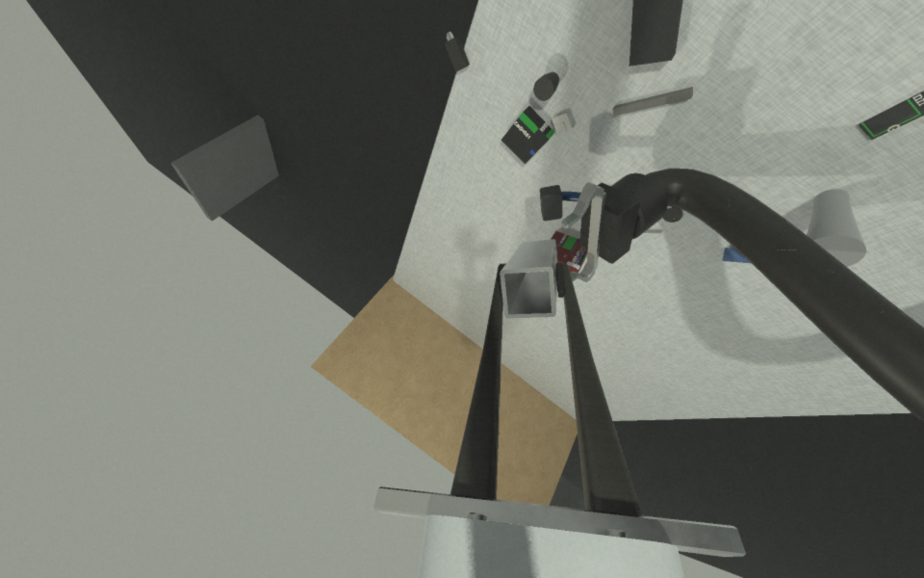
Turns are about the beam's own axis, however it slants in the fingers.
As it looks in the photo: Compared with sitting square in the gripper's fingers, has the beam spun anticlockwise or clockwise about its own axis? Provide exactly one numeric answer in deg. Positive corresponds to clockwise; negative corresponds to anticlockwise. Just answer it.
-6
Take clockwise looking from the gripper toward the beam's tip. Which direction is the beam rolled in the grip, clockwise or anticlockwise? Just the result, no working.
Anticlockwise
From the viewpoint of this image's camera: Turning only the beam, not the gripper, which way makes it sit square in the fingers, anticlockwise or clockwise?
Clockwise
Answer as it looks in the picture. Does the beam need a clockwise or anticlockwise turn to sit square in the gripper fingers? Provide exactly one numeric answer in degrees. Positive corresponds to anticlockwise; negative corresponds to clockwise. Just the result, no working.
-6
